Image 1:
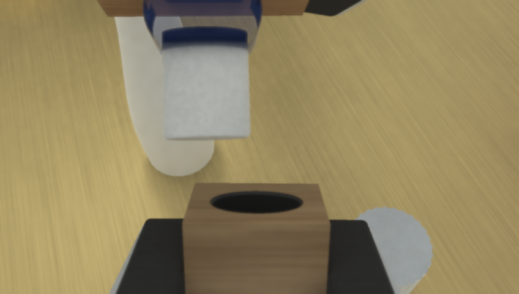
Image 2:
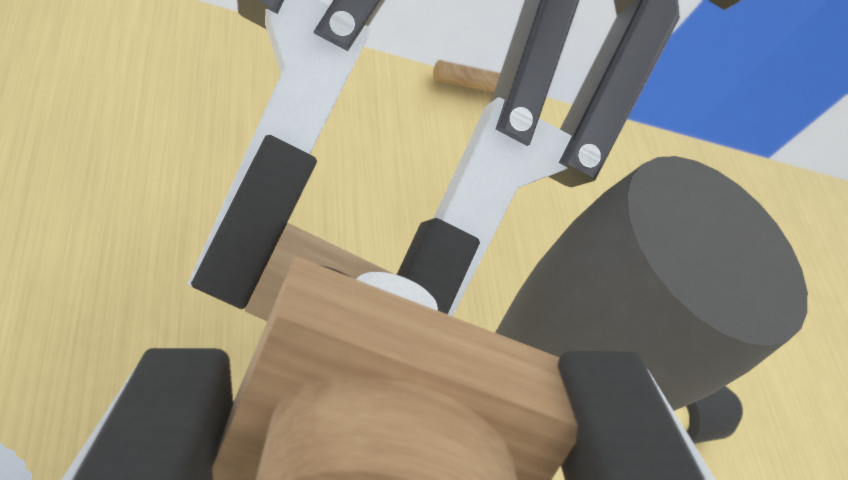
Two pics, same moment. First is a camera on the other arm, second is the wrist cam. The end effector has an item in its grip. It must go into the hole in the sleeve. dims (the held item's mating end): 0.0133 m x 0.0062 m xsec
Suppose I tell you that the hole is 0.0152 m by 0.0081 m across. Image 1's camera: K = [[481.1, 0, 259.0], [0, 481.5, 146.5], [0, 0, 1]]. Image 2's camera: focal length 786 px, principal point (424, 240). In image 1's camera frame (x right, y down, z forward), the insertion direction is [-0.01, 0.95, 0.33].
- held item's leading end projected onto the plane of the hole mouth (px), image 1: (209, 215)
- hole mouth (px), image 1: (256, 201)
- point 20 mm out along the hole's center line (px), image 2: (339, 308)
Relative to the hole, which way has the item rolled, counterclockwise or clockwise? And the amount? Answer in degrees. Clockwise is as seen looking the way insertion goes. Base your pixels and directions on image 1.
4° counterclockwise
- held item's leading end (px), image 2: (396, 293)
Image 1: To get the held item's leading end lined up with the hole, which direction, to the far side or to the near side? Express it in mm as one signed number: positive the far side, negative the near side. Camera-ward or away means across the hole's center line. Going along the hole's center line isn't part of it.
4.9
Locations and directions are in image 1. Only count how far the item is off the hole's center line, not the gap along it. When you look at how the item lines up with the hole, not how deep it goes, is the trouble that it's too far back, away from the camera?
No
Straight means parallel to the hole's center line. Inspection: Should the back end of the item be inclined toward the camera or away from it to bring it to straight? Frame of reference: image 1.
The back end should be inclined 24° toward the camera.
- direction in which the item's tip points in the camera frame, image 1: [0.03, 1.00, -0.09]
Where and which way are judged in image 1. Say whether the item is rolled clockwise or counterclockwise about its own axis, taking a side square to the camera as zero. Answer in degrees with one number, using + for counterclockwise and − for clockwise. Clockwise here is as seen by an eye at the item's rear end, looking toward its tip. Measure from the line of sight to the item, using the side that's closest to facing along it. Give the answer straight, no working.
-2
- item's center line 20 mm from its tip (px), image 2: (395, 364)
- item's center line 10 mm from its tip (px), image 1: (205, 74)
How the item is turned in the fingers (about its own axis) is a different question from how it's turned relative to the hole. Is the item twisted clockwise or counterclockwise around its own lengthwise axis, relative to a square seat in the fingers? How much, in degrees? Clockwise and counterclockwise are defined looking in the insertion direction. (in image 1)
23° clockwise
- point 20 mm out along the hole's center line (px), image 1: (257, 87)
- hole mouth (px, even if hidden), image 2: (330, 296)
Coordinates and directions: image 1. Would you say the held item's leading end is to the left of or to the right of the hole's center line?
left
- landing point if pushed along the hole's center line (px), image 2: (385, 287)
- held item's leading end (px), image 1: (207, 138)
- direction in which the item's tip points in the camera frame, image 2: [-0.03, -0.39, 0.92]
